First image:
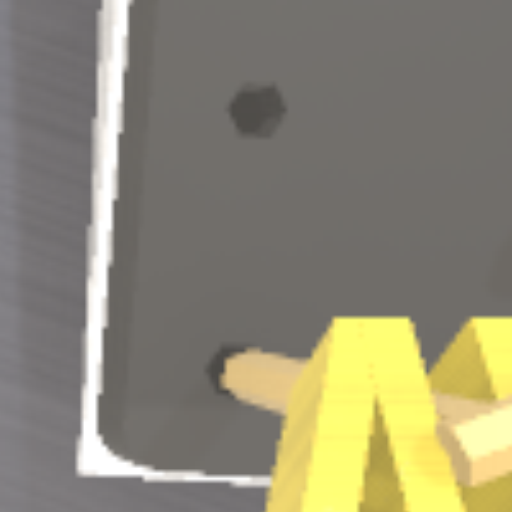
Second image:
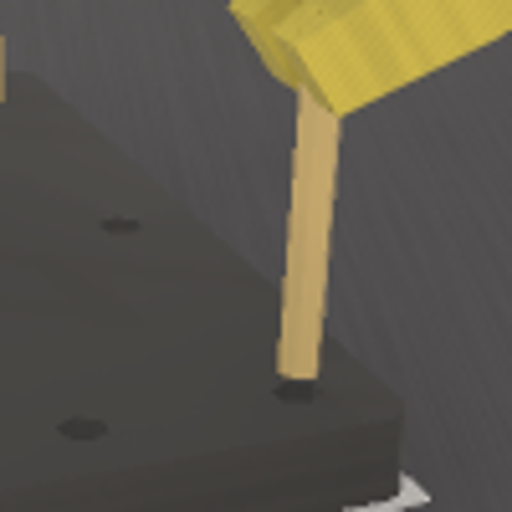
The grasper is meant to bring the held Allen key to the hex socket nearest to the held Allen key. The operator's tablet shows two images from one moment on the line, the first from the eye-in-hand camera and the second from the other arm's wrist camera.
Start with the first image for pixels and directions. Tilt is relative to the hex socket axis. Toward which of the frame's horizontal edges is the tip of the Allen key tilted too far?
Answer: Toward the top edge
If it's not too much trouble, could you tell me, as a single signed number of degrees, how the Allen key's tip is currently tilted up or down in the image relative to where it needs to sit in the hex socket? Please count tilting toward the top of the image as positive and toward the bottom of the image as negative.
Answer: +4°
